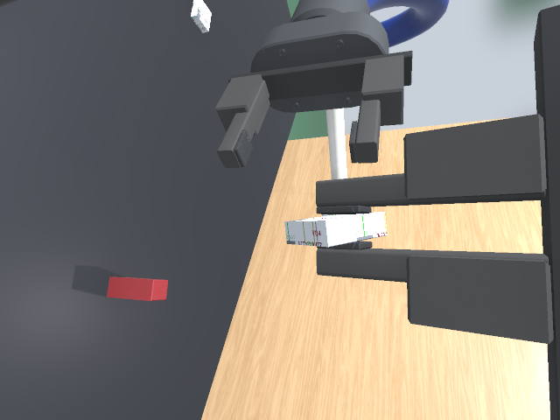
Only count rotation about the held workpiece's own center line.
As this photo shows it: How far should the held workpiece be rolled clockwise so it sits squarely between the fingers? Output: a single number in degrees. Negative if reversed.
7

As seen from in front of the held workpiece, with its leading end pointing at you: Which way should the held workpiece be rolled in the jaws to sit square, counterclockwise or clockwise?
counterclockwise

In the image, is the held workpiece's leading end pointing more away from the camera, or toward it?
away
